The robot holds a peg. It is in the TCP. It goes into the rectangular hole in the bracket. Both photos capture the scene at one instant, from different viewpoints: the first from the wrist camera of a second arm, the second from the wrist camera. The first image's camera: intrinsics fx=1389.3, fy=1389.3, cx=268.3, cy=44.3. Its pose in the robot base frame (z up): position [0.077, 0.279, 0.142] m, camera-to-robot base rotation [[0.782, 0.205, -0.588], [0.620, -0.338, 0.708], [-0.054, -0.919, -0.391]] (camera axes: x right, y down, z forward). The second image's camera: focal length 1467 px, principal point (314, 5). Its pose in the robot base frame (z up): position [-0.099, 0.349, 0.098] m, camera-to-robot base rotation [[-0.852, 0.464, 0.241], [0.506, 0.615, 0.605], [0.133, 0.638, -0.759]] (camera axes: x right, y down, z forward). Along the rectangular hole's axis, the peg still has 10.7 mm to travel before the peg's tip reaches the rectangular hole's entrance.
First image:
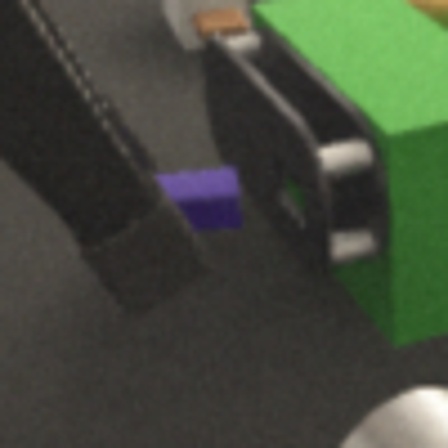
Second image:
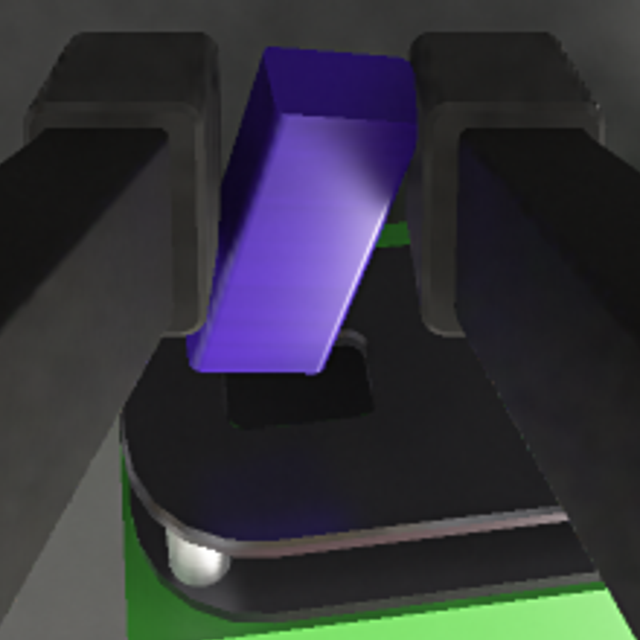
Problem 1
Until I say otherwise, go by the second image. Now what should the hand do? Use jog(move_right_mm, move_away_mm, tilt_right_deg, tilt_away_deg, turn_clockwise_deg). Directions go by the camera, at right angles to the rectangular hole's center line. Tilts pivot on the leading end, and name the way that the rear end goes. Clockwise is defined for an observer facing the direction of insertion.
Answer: jog(3.5, 3.8, -15, -2, 3)

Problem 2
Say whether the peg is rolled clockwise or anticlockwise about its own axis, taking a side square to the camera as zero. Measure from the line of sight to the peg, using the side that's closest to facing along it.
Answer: Anticlockwise

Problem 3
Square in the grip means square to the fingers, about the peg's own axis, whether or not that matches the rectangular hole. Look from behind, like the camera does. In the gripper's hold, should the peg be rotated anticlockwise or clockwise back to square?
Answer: It should be rotated clockwise by 11 degrees.

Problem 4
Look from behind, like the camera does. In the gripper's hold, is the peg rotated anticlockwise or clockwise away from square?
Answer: It's rotated anticlockwise by 11 degrees.
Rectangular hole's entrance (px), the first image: (290, 191)
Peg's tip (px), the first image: (238, 197)
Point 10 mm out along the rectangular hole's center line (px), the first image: (235, 204)
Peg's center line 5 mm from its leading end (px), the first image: (208, 200)
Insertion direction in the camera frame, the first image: [0.93, -0.19, 0.31]
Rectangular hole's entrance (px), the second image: (298, 378)
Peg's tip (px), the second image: (252, 337)
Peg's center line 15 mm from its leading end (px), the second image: (302, 200)
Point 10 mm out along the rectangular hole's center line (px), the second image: (297, 301)
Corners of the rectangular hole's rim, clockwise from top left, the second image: (222, 347), (361, 331), (377, 410), (230, 427)
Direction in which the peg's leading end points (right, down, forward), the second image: [-0.26, 0.77, 0.59]
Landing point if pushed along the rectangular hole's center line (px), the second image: (256, 419)
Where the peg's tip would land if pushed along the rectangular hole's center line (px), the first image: (298, 183)

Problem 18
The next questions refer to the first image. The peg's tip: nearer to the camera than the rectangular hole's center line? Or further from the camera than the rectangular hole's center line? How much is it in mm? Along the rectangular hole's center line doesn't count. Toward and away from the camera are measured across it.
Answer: 5 mm nearer
